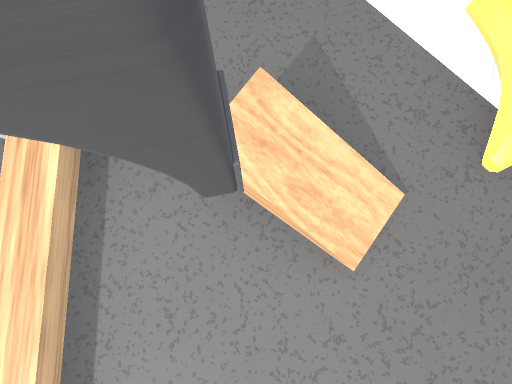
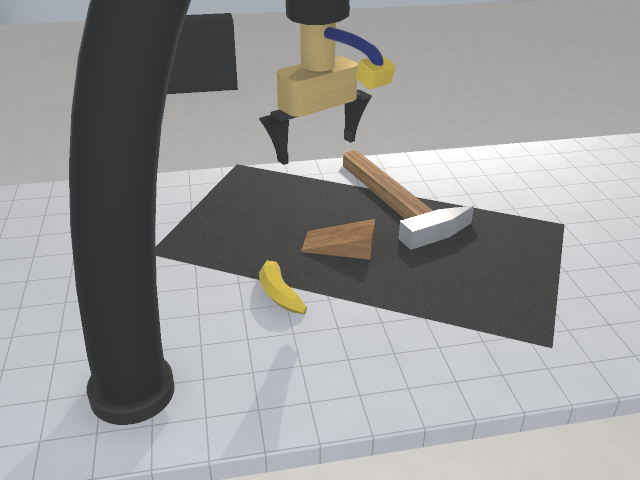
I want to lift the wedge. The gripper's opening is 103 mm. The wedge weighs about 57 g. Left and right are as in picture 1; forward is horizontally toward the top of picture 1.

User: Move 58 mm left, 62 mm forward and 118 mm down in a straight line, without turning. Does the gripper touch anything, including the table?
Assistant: Yes
